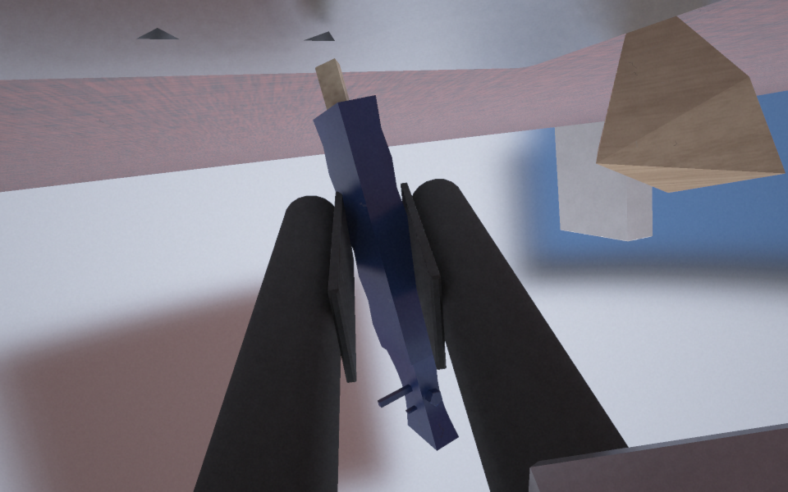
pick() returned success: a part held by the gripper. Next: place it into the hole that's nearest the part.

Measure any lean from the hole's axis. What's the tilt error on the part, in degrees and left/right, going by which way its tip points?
8° left

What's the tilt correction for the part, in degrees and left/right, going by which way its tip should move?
8° right

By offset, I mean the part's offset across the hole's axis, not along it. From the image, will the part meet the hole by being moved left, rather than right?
Yes

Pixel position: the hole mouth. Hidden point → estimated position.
[322, 37]

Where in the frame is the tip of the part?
[329, 63]

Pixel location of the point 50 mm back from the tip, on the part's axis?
[405, 333]

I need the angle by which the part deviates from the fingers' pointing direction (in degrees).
73°

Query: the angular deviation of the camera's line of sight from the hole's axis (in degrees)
74°

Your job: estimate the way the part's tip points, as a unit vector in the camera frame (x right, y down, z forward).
[-0.26, -0.95, -0.19]

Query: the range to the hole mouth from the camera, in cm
8.0 cm

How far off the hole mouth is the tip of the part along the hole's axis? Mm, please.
4 mm

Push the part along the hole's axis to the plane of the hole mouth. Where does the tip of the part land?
[326, 39]

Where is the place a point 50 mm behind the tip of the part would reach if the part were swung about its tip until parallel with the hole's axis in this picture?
[370, 341]

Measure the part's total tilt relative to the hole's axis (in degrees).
8°
